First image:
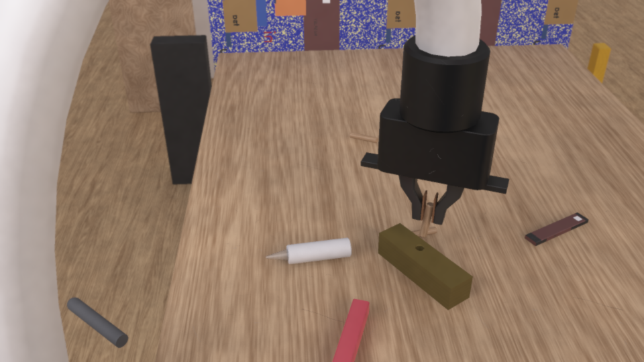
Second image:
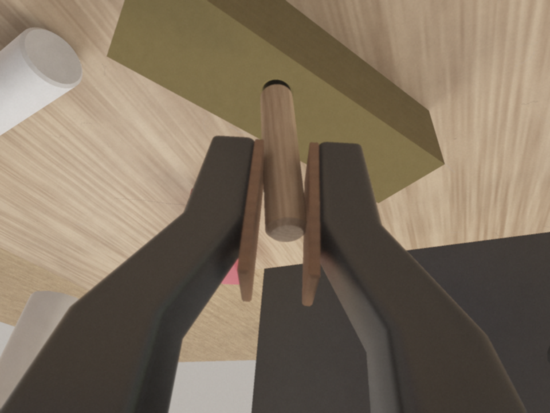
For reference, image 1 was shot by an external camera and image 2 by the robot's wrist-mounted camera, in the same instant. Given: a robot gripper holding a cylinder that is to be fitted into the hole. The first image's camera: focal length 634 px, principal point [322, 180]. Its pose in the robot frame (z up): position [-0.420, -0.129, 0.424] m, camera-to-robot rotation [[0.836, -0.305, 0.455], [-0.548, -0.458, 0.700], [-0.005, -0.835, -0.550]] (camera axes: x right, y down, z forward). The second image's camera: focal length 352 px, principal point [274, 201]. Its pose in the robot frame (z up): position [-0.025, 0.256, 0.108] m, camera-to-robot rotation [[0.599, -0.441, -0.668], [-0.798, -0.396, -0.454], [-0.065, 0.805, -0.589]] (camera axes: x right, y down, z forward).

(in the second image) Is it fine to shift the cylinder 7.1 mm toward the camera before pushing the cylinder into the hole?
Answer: Not yet. That move goes the wrong way. Tilt the cylinder's rear end 6° left, pivoting on its leading end. Shift the cylinder 7.1 mm away from the camera. Then slide it straight in.
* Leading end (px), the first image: [422, 235]
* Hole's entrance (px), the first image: [419, 247]
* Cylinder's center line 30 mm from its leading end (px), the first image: [428, 211]
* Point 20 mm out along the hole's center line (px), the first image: [421, 231]
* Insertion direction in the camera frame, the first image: [0.01, 0.83, 0.55]
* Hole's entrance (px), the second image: [276, 93]
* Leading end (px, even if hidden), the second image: [276, 95]
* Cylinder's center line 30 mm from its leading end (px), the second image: [283, 194]
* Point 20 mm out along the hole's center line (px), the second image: [271, 145]
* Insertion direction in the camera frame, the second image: [0.06, -0.81, 0.59]
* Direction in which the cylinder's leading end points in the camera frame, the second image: [-0.05, -0.81, 0.59]
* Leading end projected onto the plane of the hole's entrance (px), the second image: [278, 70]
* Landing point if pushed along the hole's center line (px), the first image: [422, 243]
